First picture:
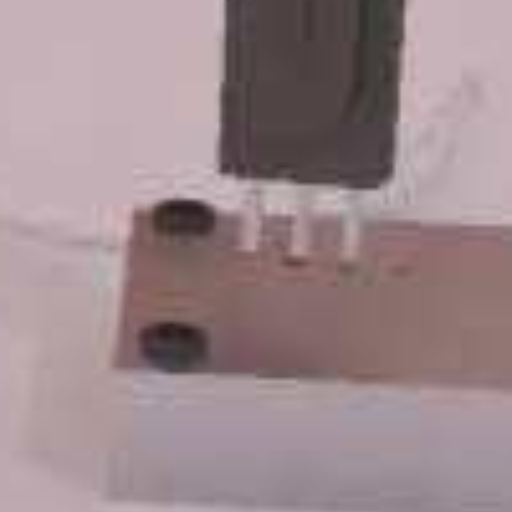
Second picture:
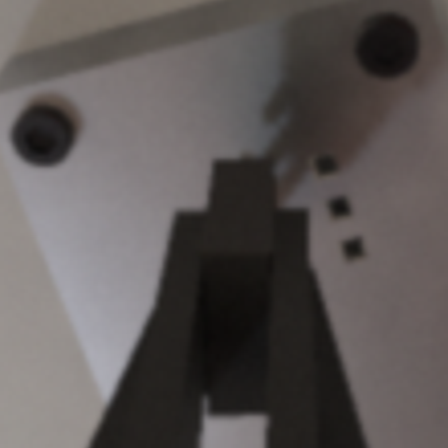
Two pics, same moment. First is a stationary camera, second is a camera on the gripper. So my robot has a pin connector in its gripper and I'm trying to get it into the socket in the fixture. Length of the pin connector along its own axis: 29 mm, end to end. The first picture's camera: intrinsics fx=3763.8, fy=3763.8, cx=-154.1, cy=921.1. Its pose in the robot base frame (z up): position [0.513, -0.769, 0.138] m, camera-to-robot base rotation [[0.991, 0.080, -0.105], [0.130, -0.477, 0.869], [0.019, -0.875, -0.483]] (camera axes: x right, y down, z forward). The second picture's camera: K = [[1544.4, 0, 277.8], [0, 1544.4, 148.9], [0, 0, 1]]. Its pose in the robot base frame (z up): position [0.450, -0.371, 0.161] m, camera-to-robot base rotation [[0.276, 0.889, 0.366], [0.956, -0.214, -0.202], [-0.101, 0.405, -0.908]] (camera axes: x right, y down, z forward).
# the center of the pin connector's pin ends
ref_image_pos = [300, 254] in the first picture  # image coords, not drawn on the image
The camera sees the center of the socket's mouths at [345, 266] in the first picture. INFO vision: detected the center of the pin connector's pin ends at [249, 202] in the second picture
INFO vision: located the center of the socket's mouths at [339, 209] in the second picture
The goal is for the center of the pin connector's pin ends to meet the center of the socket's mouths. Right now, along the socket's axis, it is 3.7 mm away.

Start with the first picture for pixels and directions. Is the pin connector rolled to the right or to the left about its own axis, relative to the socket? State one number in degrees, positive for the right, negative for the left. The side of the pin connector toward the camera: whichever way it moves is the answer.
-16
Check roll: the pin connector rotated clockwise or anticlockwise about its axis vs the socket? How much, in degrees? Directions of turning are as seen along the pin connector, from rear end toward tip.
16° clockwise
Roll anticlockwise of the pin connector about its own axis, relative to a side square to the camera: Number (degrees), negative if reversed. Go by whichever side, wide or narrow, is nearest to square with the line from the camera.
-15
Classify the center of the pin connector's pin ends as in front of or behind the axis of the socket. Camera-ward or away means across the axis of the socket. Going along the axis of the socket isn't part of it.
In front
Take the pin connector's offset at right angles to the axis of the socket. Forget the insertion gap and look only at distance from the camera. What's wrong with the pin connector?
Too close to the camera.
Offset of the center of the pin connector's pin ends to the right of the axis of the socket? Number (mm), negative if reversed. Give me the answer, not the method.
-4.5
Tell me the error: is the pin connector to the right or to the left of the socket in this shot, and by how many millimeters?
To the left, 4.5 millimeters
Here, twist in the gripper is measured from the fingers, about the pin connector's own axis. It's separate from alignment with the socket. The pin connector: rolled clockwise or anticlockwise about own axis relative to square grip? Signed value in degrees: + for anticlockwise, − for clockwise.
0
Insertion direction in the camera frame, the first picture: [-0.02, 0.88, 0.48]
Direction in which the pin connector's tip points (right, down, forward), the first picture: [-0.01, 0.92, 0.39]
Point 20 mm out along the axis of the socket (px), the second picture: [325, 302]
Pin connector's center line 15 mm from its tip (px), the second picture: [244, 264]
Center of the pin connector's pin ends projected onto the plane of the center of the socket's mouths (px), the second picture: [253, 187]
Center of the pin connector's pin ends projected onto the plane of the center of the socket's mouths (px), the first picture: [297, 290]
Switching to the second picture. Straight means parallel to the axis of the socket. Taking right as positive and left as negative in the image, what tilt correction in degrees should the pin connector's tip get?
4°
